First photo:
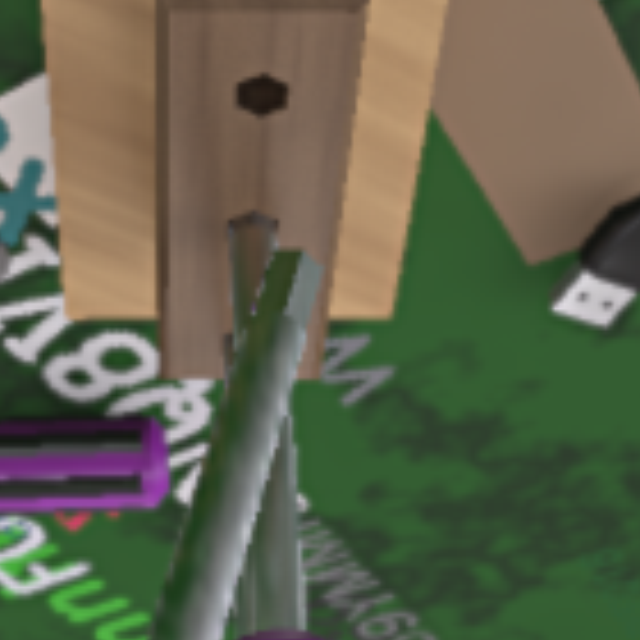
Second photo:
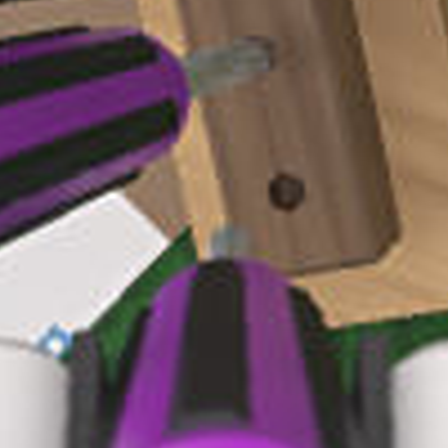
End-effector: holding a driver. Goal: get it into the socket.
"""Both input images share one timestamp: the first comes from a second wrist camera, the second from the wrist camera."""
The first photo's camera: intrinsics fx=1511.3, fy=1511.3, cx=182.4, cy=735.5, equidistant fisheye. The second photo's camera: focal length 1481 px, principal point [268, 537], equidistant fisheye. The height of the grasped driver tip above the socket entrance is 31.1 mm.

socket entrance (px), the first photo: [261, 96]
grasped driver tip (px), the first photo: [295, 265]
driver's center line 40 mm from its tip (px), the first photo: [205, 567]
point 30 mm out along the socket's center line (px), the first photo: [275, 271]
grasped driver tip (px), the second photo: [230, 242]
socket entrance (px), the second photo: [286, 193]
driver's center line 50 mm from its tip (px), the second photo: [229, 301]
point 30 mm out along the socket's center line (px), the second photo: [241, 225]
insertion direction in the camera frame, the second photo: [0.24, -0.38, 0.89]
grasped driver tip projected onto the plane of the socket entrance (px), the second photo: [278, 207]
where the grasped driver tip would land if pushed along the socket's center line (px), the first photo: [278, 83]
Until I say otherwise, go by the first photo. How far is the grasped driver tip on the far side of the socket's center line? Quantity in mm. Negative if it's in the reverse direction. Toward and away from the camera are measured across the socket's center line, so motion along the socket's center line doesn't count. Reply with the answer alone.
-1.9
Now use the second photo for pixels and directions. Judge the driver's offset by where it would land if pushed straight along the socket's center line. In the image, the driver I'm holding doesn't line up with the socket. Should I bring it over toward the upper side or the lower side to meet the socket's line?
upper
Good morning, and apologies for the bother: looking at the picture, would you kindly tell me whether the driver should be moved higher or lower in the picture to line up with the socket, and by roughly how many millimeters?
Higher, by 2.5 mm
